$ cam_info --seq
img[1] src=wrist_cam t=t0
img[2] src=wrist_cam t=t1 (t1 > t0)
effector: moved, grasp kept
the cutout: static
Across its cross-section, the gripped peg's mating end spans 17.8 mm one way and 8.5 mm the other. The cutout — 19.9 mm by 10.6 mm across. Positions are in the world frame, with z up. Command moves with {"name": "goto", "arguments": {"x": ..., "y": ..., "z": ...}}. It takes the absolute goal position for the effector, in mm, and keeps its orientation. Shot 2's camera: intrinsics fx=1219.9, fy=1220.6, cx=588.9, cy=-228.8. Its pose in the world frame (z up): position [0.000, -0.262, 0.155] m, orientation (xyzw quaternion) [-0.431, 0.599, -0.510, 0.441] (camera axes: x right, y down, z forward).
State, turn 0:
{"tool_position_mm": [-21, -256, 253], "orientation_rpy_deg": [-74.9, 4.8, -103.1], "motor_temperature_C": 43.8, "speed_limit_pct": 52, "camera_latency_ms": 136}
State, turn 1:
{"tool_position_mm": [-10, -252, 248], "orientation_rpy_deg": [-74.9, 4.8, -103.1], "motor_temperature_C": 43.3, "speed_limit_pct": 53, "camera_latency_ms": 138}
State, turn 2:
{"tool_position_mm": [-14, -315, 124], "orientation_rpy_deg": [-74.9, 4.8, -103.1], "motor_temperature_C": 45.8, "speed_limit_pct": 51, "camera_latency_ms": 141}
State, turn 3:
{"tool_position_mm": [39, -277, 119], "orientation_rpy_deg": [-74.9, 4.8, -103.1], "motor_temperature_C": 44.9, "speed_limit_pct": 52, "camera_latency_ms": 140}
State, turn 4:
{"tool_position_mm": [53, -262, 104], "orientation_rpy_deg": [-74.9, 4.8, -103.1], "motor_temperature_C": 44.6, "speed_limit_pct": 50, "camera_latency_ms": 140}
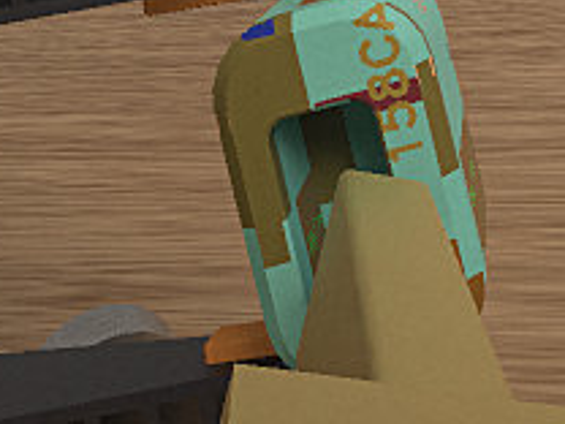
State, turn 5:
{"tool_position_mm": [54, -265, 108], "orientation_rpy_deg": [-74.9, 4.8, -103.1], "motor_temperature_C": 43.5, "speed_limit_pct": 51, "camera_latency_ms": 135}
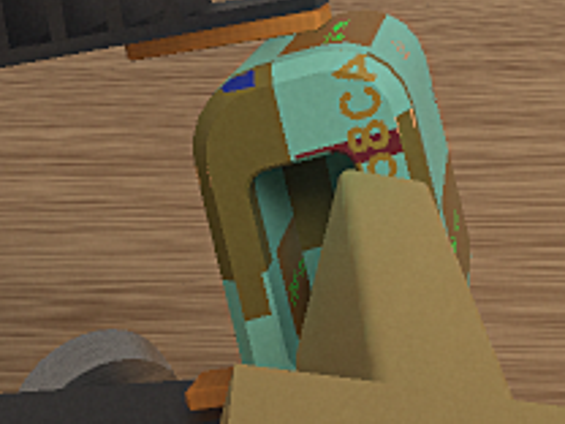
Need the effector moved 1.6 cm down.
{"name": "goto", "arguments": {"x": 54, "y": -265, "z": 92}}
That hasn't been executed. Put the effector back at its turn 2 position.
{"name": "goto", "arguments": {"x": -14, "y": -315, "z": 124}}
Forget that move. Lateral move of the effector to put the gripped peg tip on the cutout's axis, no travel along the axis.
{"name": "goto", "arguments": {"x": 55, "y": -260, "z": 107}}
